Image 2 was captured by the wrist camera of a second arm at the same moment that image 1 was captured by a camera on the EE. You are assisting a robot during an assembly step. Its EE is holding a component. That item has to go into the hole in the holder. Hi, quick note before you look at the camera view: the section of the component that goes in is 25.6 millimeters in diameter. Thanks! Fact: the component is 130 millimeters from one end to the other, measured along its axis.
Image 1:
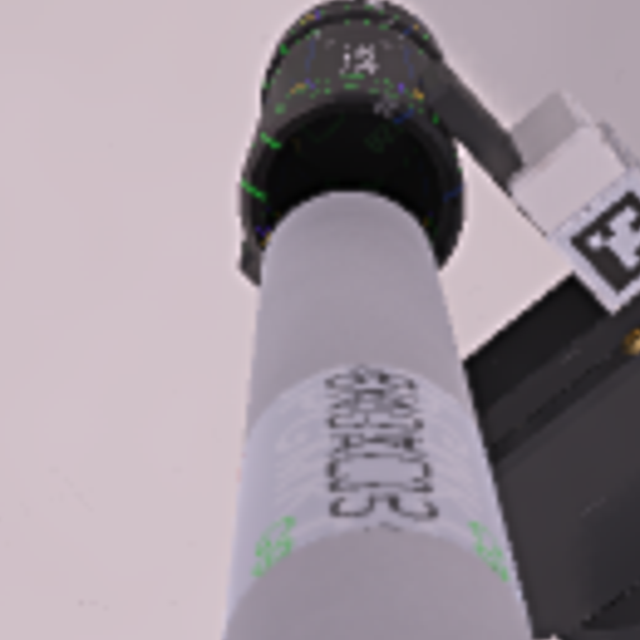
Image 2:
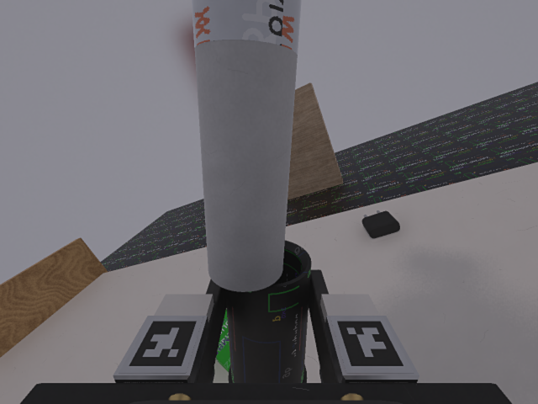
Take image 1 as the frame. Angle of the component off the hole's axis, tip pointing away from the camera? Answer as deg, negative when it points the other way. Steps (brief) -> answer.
If it were straight, the component would be seen about 20° from end-on
It's seen about 19° from end-on
Its tail end leans 20 - 19 = 1° nearer to the camera, so its tip points further from the camera
Answer: 1

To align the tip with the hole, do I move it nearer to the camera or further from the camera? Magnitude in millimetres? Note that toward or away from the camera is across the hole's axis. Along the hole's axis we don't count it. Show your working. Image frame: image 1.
Image 1: tip at (348, 273), hole at (352, 204)
Image 2: tip at (246, 268), hole at (267, 258)
Let g be the gap along the axis, d the offset away from image 1's camera, and s the offset to the right in image 1
s ≈ 0.0 mm
In image 1 it looks 10.1 mm out along the axis: 0.29 g + 0.96 d = 10.1
In image 2 it looks -3.3 mm out along the axis: 0.84 g - 0.38 d - 0.38 s = -3.3
Solving: g = 0.7 mm, d = 10.3 mm
Answer: Nearer, 10.3 mm

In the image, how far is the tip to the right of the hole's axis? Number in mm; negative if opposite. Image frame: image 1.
0.0

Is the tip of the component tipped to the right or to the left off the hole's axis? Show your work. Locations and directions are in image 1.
Tip at (348, 273)
50 mm back along its center line: (359, 419)
If it were straight, that would be at (341, 423)
The difference has a component of 18.2 px to the right
At about 8.81 px/mm, that's 18.2 / 8.81 = 2.1 mm
Its tail end leans asin(2.1 / 50) = 2° that way, so its tip points to the left
Answer: Left
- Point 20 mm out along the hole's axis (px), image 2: (267, 209)
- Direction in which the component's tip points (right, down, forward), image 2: [-0.04, 0.94, 0.34]
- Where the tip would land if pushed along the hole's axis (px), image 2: (246, 270)
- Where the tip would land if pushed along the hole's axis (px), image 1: (348, 271)

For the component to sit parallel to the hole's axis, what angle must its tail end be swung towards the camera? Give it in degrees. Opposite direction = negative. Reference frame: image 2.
-1

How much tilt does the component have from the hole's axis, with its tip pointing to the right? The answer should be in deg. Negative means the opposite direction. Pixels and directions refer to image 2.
-2

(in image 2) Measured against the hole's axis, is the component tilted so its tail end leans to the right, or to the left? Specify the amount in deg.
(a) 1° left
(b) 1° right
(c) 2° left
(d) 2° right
d
